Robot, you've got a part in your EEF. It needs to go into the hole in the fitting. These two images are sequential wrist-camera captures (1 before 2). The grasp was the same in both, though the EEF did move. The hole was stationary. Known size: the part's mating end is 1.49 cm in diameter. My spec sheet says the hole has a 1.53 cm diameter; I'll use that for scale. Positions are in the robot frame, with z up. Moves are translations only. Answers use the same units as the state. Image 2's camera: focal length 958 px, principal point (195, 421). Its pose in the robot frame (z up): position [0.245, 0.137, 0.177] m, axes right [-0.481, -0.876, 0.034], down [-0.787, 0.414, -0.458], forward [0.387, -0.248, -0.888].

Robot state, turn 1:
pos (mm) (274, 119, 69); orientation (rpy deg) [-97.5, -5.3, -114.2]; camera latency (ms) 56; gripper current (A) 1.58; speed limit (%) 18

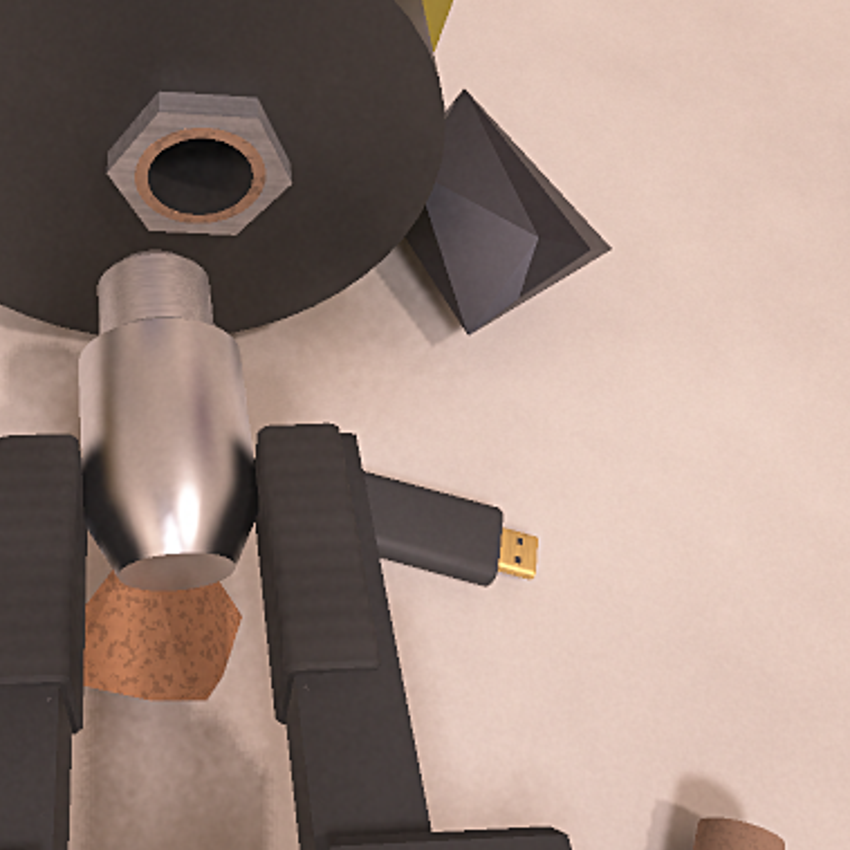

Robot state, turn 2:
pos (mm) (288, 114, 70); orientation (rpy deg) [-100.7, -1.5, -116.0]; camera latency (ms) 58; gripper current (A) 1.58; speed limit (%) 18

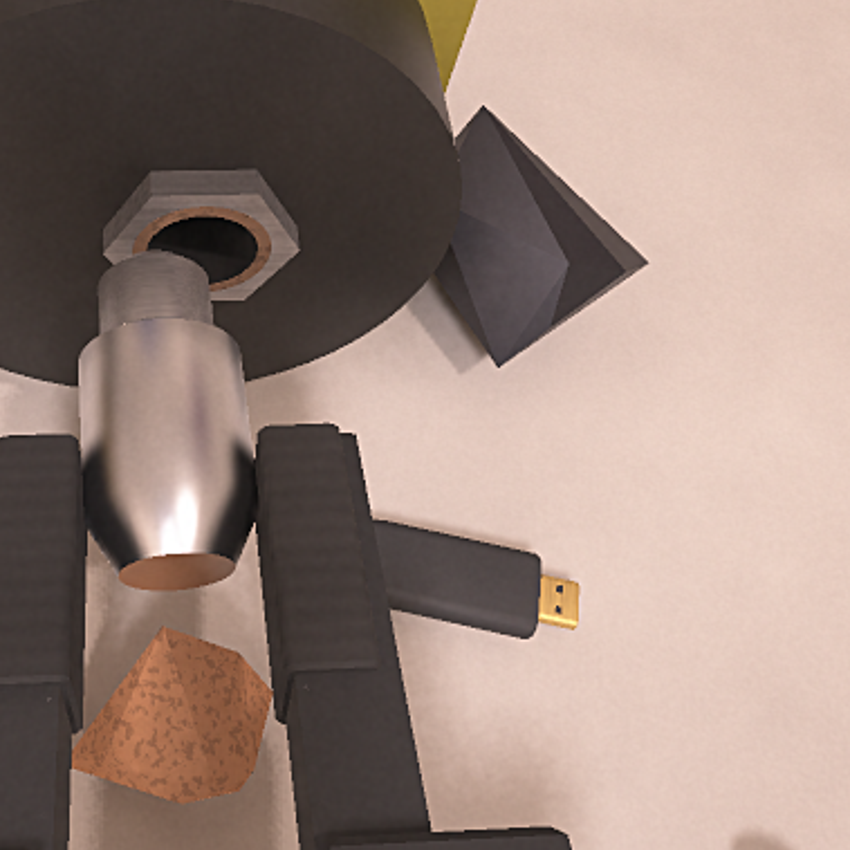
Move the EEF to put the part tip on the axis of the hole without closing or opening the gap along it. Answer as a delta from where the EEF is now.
(-3, -6, 0)
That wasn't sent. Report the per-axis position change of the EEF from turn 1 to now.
(14, -5, 1)
